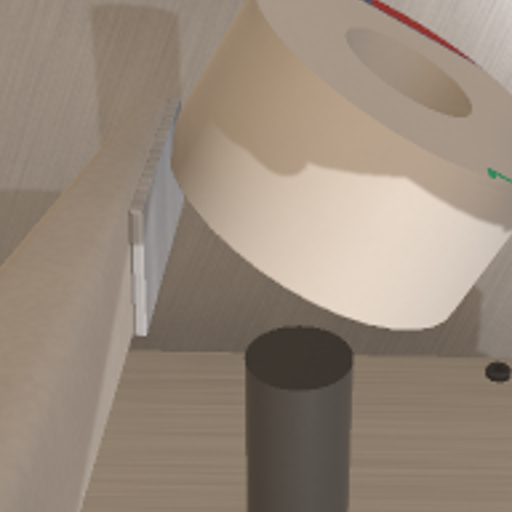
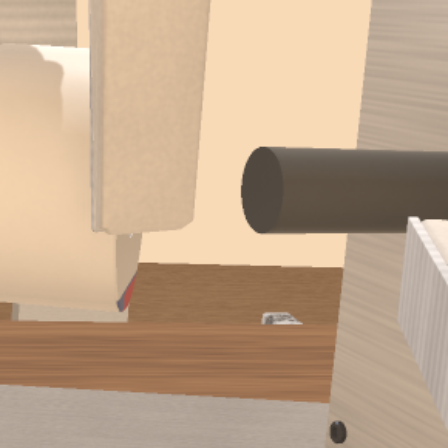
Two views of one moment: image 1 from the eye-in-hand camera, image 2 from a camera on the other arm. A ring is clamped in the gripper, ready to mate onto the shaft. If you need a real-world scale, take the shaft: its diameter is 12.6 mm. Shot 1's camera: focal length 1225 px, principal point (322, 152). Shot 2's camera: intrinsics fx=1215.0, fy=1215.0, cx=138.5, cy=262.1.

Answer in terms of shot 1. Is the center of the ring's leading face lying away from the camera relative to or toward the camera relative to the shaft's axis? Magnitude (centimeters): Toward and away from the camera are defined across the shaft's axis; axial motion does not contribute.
toward, 0.1 cm
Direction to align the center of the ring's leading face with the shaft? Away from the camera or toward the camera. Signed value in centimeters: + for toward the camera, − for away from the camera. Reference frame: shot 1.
-0.1
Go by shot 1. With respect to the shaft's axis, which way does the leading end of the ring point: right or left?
left
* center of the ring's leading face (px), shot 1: (315, 213)
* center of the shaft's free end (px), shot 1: (299, 357)
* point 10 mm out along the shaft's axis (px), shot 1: (299, 283)
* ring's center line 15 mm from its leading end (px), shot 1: (387, 104)
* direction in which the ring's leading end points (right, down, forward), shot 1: [-0.51, 0.78, 0.38]
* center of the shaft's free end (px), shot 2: (261, 190)
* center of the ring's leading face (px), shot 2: (134, 183)
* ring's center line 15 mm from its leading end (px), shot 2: (29, 175)
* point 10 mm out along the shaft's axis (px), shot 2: (199, 189)
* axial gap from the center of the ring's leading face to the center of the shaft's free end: 1.9 cm
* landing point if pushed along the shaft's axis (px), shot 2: (256, 185)
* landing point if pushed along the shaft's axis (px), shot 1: (312, 360)
